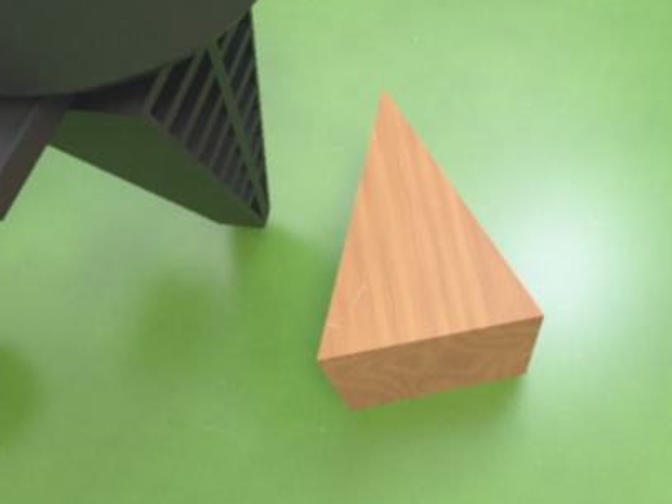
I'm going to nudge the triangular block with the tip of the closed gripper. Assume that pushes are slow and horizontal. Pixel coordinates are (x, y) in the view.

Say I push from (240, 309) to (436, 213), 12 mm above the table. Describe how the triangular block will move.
It slides, and turns clockwise by about 30° (seen from above).
